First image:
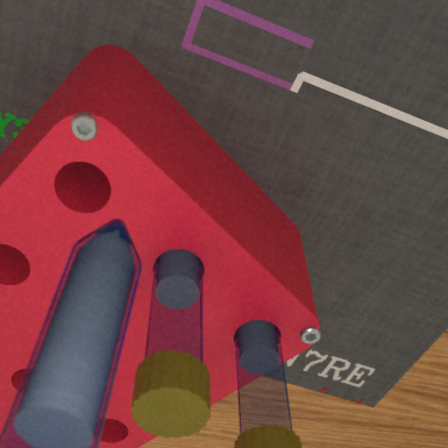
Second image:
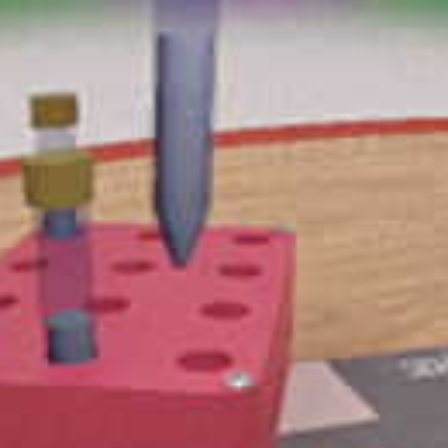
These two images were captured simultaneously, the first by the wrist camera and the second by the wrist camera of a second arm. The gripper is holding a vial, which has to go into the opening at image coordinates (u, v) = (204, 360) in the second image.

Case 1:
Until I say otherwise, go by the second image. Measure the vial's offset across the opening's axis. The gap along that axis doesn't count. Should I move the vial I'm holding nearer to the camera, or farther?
I should move it farther.
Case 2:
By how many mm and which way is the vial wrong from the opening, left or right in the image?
6.2 mm left
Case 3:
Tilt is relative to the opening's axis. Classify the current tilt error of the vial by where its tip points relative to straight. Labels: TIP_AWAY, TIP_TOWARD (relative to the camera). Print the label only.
TIP_TOWARD
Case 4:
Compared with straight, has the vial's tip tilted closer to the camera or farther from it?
Closer to the camera.
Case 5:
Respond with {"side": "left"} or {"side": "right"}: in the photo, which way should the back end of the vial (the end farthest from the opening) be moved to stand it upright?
{"side": "left"}
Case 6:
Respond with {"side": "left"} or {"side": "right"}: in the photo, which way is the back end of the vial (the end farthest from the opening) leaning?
{"side": "right"}
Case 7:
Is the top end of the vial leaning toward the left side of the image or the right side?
Right side
